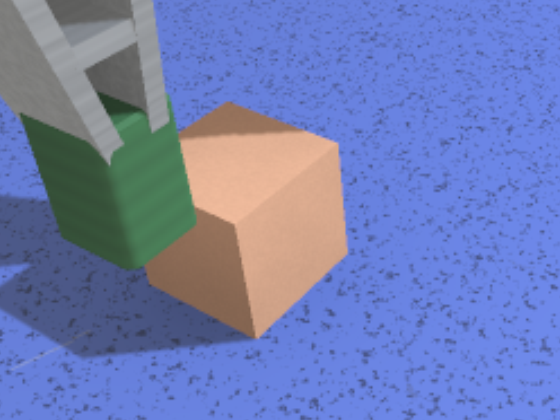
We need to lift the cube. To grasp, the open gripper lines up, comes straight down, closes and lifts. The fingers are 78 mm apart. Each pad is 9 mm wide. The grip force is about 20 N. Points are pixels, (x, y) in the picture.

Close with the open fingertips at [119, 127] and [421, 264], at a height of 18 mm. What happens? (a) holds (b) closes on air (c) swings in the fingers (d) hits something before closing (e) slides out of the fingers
a
